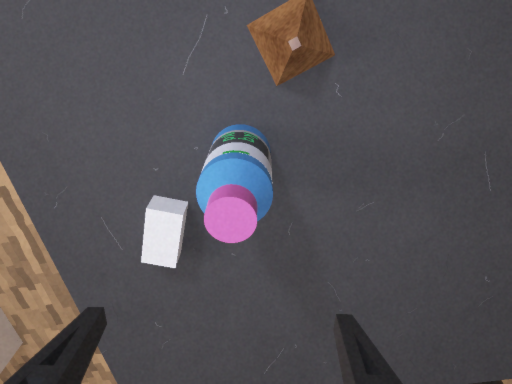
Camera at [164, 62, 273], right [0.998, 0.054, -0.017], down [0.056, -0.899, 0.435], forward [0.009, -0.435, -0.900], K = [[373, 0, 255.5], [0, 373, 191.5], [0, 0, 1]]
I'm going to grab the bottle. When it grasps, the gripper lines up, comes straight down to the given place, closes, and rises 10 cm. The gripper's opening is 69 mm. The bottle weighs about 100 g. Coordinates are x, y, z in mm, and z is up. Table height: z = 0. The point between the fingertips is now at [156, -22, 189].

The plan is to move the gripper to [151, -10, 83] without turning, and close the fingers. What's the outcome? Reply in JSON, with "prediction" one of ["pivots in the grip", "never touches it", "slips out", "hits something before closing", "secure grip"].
{"prediction": "never touches it"}

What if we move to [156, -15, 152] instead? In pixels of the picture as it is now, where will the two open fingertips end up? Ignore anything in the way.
[139, 231] and [320, 236]

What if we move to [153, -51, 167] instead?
[127, 330] and [305, 335]

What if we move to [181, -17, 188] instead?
[187, 306] and [420, 312]

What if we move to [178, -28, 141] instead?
[201, 247] and [364, 252]
